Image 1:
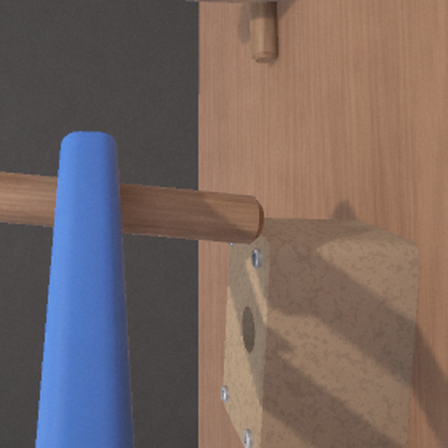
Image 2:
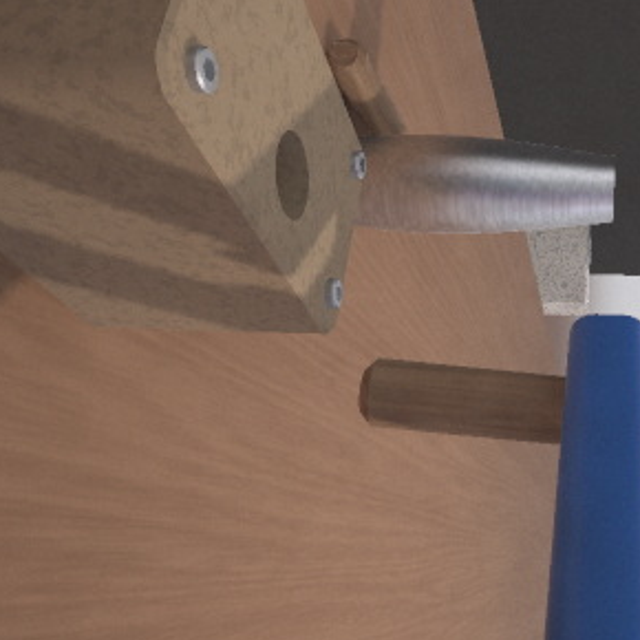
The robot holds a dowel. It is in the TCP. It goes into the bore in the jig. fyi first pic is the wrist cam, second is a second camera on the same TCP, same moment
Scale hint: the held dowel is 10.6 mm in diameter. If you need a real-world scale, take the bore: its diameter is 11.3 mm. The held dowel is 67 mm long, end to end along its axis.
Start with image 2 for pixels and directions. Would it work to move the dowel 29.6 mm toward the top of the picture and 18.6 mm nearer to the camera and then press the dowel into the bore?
Not yet. Swing the dowel's rear end 4 degrees toward the top of the picture and 3 degrees nearer to the camera, pivoting on its tip. Then make that move, and slide it straight in.
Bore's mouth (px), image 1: [248, 329]
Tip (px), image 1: [257, 220]
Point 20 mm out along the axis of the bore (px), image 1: [168, 327]
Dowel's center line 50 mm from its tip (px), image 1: [27, 199]
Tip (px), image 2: [365, 391]
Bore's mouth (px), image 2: [293, 176]
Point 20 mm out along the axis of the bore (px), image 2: [448, 180]
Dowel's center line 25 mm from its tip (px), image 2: [527, 407]
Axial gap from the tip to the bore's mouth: 4.1 mm
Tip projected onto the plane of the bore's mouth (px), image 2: [338, 390]
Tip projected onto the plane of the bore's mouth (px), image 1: [276, 221]
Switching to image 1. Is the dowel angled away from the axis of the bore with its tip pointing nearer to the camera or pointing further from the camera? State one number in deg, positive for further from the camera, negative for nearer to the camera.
4
